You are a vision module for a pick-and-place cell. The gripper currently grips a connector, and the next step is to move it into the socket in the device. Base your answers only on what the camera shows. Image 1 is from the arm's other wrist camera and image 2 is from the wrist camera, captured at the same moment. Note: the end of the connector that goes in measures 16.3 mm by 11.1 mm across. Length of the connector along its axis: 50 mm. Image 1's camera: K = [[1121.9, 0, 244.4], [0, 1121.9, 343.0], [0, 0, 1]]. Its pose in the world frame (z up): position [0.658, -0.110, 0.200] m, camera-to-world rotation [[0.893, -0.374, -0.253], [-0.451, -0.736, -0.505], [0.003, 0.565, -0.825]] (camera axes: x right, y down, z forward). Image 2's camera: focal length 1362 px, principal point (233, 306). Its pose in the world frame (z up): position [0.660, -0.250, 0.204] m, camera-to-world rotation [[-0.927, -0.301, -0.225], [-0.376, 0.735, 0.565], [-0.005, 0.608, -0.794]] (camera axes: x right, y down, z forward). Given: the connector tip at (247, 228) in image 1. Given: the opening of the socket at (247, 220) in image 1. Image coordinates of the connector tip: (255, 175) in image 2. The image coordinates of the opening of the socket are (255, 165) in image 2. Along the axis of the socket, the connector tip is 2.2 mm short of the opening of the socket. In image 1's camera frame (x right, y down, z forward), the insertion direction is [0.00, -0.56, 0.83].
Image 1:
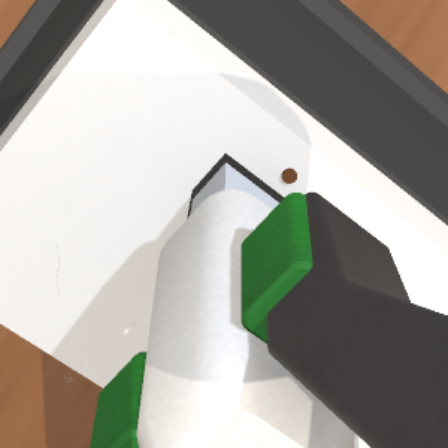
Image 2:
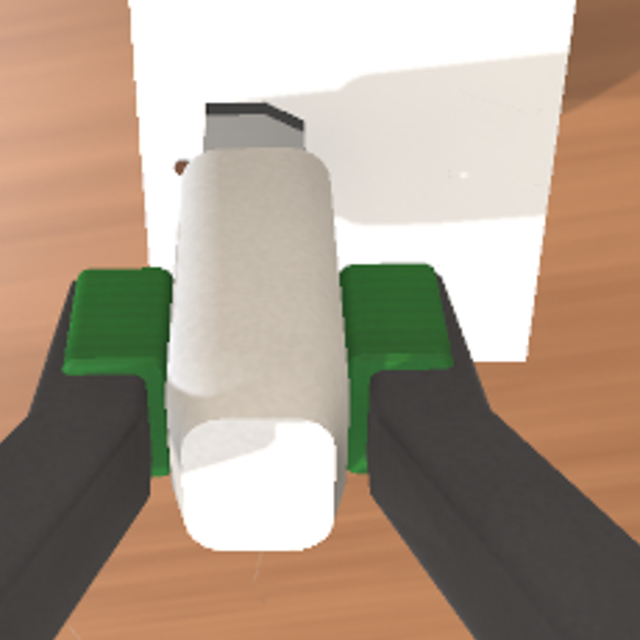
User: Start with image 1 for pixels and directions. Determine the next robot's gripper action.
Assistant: It's lined up and straight, so guide it straight in.
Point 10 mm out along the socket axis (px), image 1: (247, 258)
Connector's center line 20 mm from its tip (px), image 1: (247, 310)
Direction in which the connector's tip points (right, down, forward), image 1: [0.00, -0.56, 0.83]
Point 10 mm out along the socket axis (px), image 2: (256, 213)
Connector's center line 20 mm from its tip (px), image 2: (256, 279)
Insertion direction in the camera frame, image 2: [0.00, -0.61, 0.79]
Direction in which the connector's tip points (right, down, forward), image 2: [0.01, -0.61, 0.79]
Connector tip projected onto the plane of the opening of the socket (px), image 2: (255, 165)
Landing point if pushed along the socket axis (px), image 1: (247, 220)
